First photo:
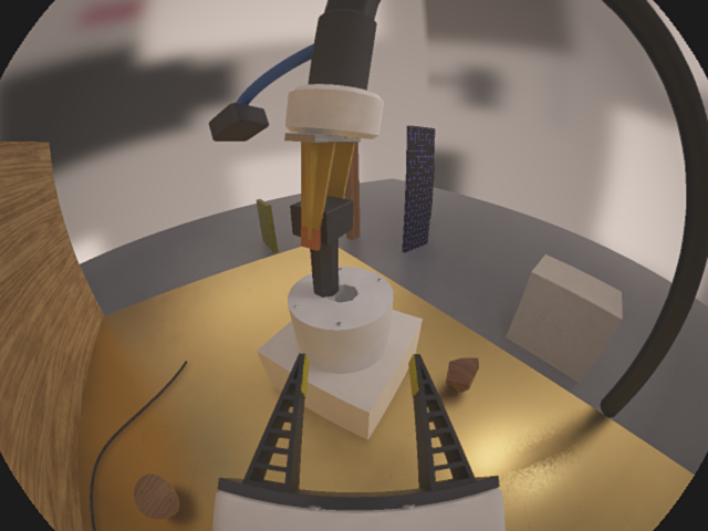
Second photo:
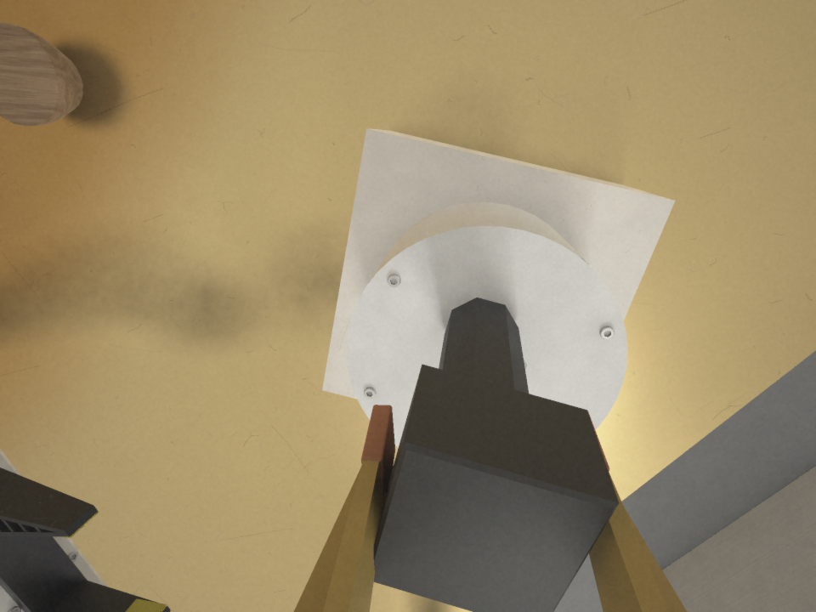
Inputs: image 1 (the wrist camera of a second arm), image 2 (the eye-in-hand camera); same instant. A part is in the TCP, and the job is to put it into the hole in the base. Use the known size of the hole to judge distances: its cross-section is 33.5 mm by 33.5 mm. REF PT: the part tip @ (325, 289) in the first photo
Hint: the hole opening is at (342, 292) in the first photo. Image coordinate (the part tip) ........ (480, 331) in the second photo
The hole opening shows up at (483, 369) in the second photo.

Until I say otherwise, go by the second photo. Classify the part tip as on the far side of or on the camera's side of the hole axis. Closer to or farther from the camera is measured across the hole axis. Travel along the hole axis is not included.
Camera's side
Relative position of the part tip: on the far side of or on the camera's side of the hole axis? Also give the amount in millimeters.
Camera's side, 19.9 mm
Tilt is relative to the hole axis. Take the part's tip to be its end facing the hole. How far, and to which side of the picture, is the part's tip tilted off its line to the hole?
2° to the right
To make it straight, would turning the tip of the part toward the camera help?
No
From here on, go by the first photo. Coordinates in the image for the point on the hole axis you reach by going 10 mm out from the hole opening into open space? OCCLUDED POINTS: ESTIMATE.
(342, 285)
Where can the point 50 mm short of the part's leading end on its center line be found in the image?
(323, 251)
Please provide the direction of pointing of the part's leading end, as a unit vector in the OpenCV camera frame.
[-0.02, 0.84, 0.53]
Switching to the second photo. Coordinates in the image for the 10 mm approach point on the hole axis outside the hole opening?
(484, 380)
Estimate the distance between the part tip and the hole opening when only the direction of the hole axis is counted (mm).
2.8 mm
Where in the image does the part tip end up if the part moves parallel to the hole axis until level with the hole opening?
(480, 328)
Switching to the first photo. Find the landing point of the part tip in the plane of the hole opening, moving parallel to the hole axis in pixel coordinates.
(326, 291)
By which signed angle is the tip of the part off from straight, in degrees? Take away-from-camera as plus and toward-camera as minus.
+3°
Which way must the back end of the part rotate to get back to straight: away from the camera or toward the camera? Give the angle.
Away from the camera, 3°
